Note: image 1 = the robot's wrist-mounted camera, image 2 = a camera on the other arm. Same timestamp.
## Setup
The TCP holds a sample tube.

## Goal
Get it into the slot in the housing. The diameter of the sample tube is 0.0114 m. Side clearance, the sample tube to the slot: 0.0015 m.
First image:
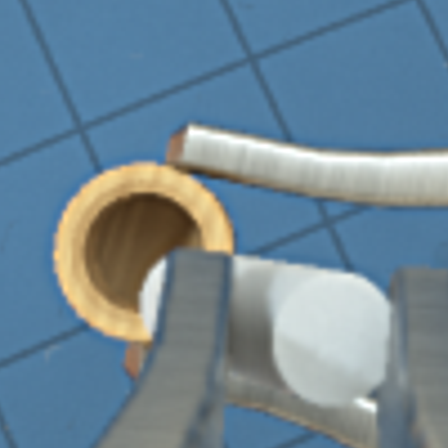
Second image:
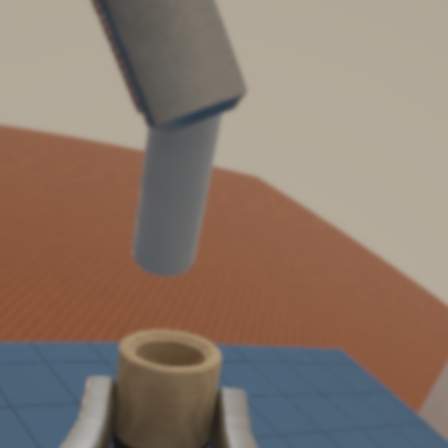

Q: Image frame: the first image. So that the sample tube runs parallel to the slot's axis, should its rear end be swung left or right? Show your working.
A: Leading end at (189, 302)
30 mm back along its center line: (293, 328)
If it were straight, that would be at (176, 317)
The difference has a component of 117.3 px right
At about 11.26 px/mm, that's 117.3 / 11.26 = 10.4 mm
Its rear end leans asin(10.4 / 30) = 20° that way, so its leading end points left
=> Left
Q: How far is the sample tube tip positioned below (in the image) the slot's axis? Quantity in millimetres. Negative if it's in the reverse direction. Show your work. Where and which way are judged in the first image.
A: Leading end at (189, 302), slot at (143, 252)
Gap along the axis ≈ 20.9 mm
Pushed straight in, it lands at (197, 295)
Its miss has a component of 42.9 px toward the bottom of the picture
Scale that way ≈ 8.54 px/mm
Offset = 42.9 / 8.54 = 5.0 mm
=> 5.0
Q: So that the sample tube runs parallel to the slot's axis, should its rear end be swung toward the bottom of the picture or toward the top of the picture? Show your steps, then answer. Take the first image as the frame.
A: Leading end at (189, 302)
30 mm back along its center line: (293, 328)
If it were straight, that would be at (176, 317)
The difference has a component of 13.1 px toward the bottom of the picture
At about 11.22 px/mm, that's 13.1 / 11.22 = 1.2 mm
Its rear end leans asin(1.2 / 30) = 2° that way, so its leading end points toward the top of the picture
=> Up
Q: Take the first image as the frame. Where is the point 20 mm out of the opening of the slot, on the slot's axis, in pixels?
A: (130, 255)
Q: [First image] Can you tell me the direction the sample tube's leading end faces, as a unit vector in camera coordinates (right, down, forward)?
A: [-0.40, -0.20, 0.90]
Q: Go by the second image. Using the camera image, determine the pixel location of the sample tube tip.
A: (162, 259)
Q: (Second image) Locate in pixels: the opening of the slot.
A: (170, 348)
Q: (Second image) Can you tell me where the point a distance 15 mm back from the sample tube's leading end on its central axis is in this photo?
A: (173, 190)
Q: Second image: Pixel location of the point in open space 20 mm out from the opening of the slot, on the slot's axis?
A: (181, 254)
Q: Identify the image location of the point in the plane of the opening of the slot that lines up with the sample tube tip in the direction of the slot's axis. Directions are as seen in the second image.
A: (152, 361)
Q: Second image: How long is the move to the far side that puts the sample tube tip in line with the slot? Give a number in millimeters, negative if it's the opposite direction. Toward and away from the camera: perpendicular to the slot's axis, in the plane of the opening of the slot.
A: 7.3
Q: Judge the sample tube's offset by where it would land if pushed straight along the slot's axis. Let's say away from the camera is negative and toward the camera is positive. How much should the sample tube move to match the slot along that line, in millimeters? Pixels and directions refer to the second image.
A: -7.3 mm
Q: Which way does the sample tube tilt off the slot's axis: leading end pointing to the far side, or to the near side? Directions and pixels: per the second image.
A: Far side
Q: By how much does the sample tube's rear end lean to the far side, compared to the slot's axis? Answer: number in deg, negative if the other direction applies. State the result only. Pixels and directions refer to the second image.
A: -20
